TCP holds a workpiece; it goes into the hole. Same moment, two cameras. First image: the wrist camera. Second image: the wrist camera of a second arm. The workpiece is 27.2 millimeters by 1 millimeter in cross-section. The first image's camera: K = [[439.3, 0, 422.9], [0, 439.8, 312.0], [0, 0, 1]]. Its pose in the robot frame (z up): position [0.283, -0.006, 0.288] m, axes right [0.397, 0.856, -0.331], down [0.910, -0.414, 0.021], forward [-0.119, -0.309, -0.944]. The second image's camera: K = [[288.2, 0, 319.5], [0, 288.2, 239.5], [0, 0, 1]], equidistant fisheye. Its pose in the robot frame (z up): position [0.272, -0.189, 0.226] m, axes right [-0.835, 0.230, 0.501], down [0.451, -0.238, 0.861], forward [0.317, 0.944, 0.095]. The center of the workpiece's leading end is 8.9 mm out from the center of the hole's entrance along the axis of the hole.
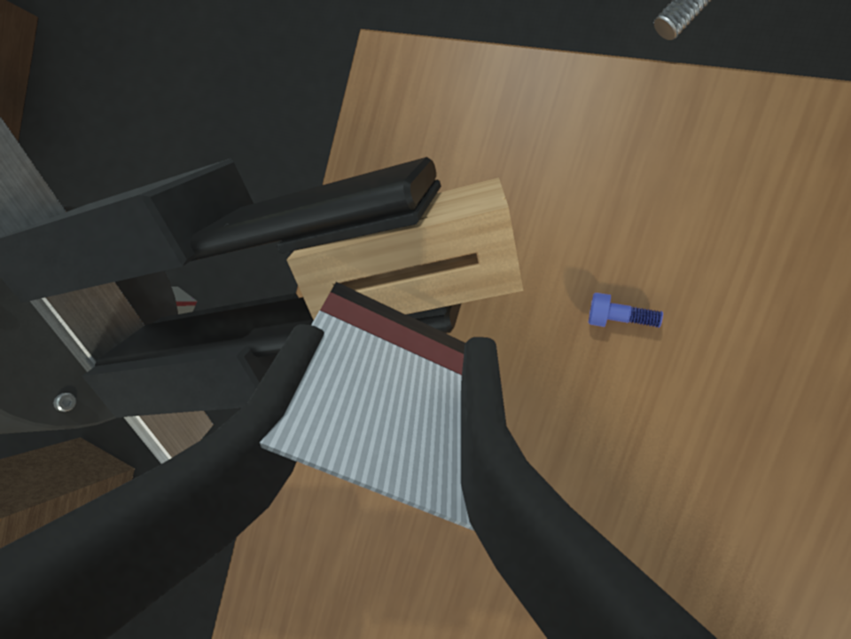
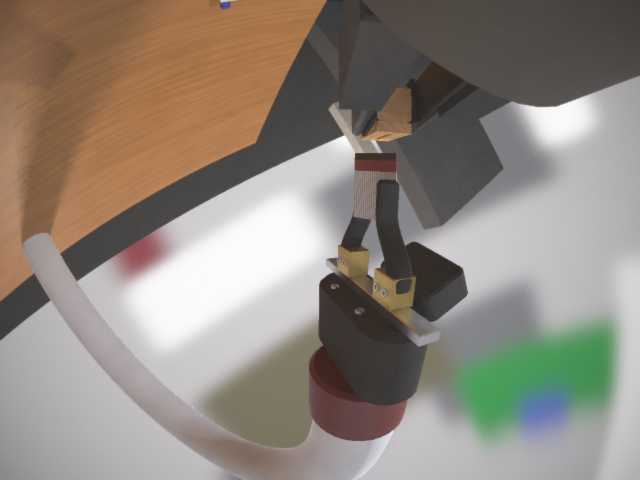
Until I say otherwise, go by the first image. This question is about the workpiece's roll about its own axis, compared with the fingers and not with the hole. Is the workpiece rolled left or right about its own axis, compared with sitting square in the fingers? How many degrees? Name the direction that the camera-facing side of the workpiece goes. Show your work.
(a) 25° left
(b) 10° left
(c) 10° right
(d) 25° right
Across its leading end, its midline runs from (335, 284) to (469, 347)
Square in the fingers, that would run from (330, 311) to (479, 321)
So it's rolled about 25° right
Answer: d

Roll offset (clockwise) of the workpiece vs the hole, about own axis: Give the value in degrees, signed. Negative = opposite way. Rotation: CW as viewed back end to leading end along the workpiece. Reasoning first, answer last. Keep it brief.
Across its leading end, its midline runs from (335, 284) to (469, 347)
Matched to the hole, that would run from (335, 330) to (478, 302)
So it's rolled about 42° clockwise
Answer: 42

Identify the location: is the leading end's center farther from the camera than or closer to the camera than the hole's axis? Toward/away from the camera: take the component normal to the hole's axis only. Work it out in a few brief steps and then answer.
The first image: leading end at (404, 316), hole at (404, 275)
The second image: leading end at (375, 152), hole at (382, 136)
Let g be the gap along the axis, d the offset away from the first image's camera, and s the offset to the right in the first image
s ≈ 1.8 mm
In the first image it looks 7.2 mm out along the axis: 0.44 g + 0.9 d - 0.02 s = 7.2
In the second image it looks 8.7 mm out along the axis: 0.99 g - 0.08 d + 0.08 s = 8.7
Solving: g = 8.9 mm, d = 3.7 mm
Answer: Farther
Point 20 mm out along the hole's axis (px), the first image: (390, 330)
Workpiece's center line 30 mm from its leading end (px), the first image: (377, 442)
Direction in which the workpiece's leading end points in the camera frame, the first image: [0.07, -0.50, 0.86]
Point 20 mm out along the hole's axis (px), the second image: (382, 173)
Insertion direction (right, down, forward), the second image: [0.01, -0.97, -0.25]
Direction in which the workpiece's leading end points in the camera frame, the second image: [0.01, -0.97, -0.25]
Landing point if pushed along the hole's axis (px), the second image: (375, 136)
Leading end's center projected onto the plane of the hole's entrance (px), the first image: (409, 293)
